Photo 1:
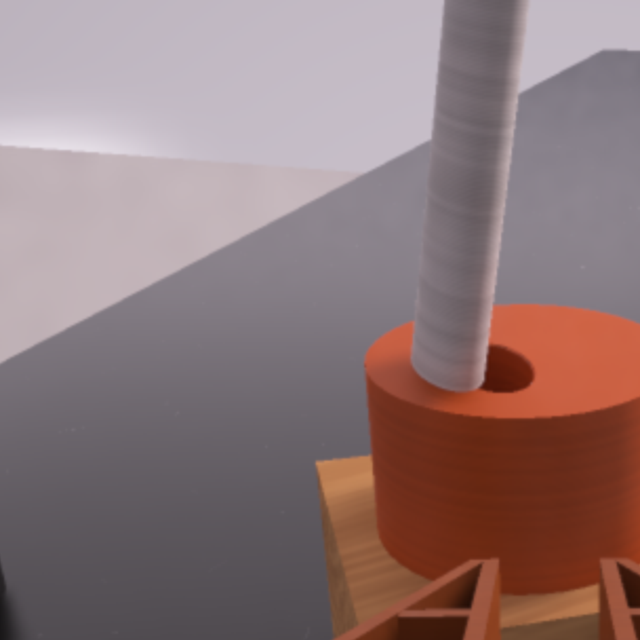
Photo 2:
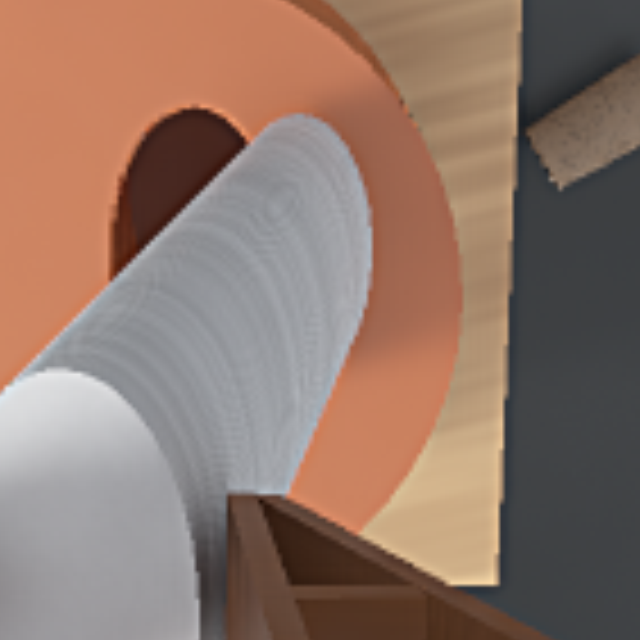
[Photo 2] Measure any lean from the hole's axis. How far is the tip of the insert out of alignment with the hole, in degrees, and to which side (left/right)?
8 degrees, right
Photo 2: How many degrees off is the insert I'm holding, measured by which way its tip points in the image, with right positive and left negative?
8°
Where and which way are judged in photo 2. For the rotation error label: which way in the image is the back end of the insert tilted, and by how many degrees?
Left, 8°
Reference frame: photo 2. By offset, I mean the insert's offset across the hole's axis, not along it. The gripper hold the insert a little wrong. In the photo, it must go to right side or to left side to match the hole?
Left side
